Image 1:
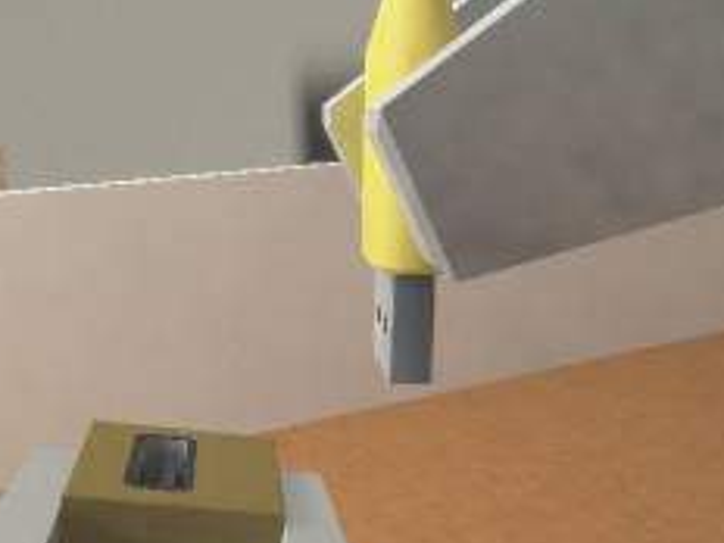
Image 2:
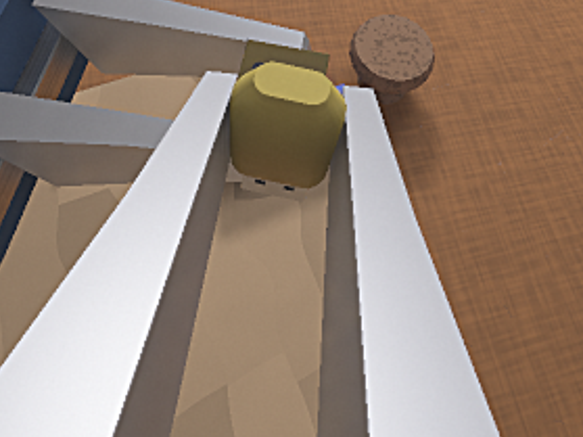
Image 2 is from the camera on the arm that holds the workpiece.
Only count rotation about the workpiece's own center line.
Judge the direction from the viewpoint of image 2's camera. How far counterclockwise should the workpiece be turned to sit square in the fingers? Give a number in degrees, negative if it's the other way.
+7
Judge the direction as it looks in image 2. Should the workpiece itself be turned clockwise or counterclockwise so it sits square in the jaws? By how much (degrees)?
counterclockwise, 7°
